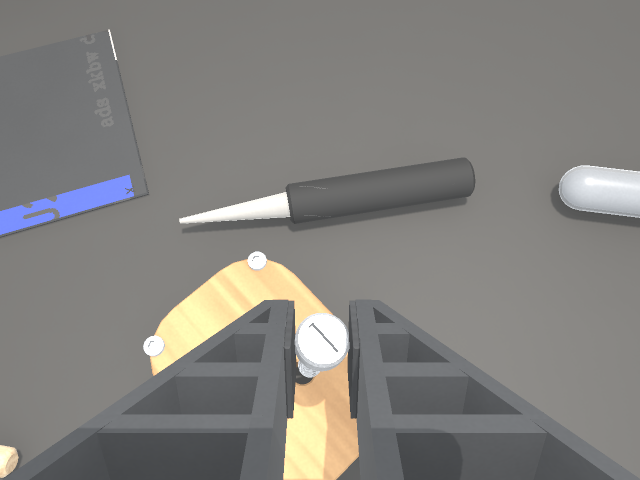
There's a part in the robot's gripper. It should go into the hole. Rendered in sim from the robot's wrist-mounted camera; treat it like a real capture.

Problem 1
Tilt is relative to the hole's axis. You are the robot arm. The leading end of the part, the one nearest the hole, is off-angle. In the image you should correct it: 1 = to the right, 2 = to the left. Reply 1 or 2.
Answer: 1

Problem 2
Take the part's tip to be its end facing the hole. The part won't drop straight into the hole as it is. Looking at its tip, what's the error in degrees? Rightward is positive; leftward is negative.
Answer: -6.9°

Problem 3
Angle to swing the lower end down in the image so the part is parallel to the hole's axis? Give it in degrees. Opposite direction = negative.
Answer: -1.8

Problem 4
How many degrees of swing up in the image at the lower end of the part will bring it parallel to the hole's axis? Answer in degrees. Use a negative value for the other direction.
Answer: 1.8
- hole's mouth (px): (302, 372)
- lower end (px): (309, 366)
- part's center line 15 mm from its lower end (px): (316, 352)
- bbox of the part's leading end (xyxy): [298, 354, 321, 377]
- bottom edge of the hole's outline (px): (302, 384)
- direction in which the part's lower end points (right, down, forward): [-0.12, 0.42, 0.90]
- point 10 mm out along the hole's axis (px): (301, 365)
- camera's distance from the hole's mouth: 14.2 cm

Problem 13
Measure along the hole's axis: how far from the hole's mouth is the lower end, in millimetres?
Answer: Unclear when looking along the axis: about 0 to 15 mm. A look from the side would settle it.
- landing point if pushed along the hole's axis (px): (310, 371)
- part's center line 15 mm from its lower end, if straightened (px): (308, 354)
